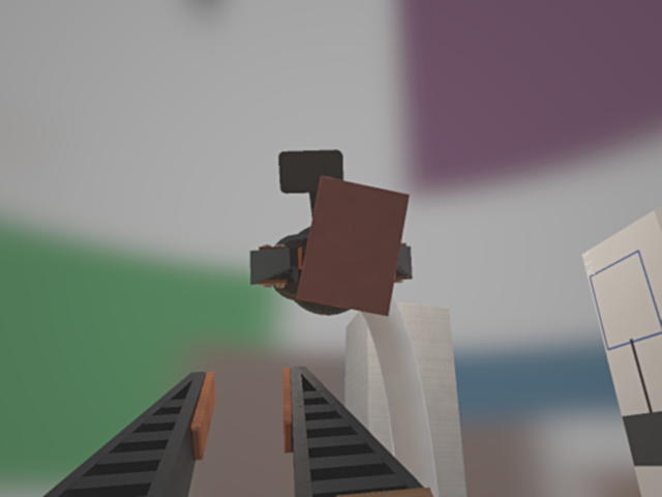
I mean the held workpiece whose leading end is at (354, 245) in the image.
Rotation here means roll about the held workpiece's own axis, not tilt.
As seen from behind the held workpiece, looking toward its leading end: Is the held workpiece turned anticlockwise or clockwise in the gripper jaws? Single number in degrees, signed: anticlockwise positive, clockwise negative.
+13
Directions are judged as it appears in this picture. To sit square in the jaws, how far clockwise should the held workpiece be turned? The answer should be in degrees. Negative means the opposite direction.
-13
